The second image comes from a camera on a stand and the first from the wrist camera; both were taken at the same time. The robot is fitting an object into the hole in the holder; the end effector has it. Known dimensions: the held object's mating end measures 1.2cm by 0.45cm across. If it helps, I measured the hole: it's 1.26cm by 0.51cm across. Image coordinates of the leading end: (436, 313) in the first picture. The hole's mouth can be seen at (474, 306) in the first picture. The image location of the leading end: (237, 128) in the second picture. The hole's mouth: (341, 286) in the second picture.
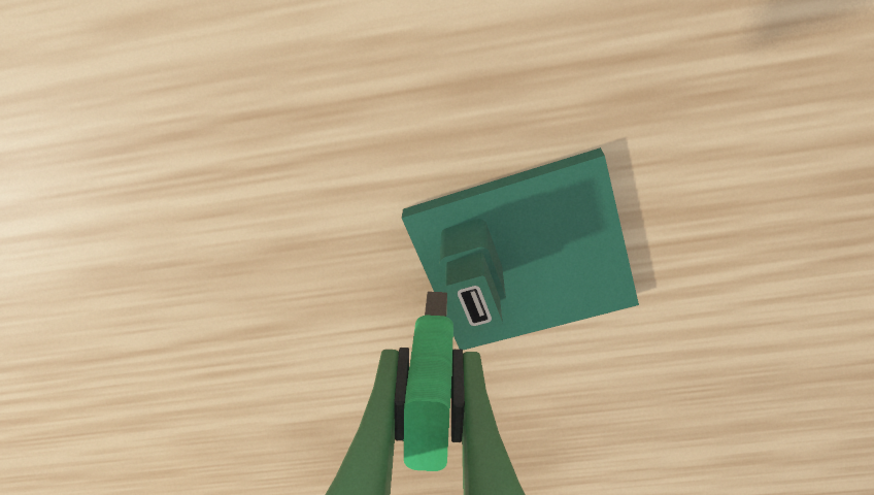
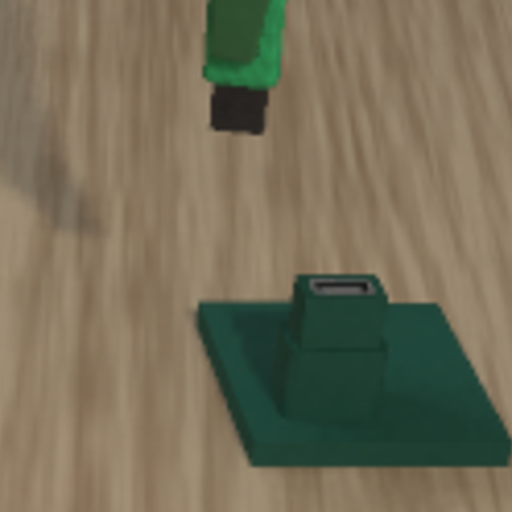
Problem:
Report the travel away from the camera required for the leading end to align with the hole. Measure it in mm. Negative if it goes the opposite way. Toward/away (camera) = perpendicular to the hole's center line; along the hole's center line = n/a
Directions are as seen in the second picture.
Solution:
8.9
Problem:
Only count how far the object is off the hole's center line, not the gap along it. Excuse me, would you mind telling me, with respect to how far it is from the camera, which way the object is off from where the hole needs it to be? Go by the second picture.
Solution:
Too near the camera
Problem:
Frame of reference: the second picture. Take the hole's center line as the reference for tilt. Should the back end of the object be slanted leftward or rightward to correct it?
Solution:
It should be slanted rightward.
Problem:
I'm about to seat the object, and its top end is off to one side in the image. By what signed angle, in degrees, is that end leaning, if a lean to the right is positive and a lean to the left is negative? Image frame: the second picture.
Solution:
-3°
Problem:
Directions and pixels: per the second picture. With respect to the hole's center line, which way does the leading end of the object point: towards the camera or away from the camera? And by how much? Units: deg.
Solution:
away, 1 degree
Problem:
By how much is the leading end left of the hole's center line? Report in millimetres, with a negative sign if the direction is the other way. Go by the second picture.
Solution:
28.6
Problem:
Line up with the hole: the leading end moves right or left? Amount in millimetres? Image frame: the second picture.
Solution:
right, 28.6 mm
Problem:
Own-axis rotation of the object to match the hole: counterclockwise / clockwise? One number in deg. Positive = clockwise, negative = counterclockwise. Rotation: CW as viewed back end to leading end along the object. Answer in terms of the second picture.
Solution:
-21
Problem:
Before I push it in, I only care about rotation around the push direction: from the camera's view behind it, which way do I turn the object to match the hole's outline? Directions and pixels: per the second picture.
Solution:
Counterclockwise
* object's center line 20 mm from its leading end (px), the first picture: (431, 372)
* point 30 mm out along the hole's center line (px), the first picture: (478, 375)
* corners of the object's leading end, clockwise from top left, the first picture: (427, 290), (447, 291), (445, 335), (426, 334)
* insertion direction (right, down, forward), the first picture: [0.02, -0.52, 0.85]
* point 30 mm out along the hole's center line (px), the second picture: (360, 170)
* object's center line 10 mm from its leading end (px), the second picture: (240, 87)
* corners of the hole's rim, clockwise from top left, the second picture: (313, 281), (365, 282), (370, 292), (317, 291)
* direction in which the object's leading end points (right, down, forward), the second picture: [-0.02, 0.83, 0.56]
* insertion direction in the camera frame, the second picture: [-0.08, 0.83, 0.55]
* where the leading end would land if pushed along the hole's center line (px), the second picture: (216, 287)
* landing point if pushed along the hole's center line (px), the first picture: (439, 226)
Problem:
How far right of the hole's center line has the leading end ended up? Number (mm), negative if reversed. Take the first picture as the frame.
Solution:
-9.9
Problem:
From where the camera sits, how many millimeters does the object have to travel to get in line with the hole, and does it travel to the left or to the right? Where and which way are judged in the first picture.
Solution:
9.9 mm, to the right
